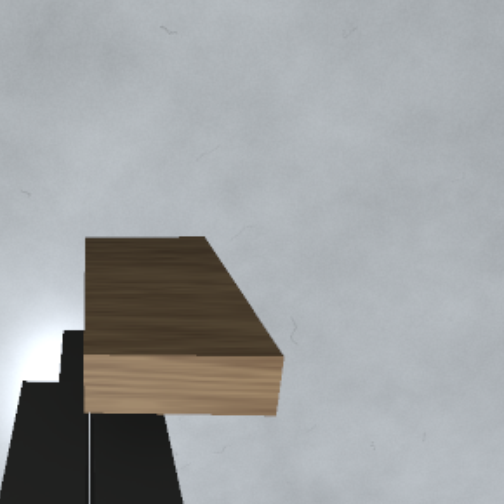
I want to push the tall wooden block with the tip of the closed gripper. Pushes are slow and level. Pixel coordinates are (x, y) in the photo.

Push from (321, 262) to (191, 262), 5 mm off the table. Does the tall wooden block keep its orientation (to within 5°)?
Yes
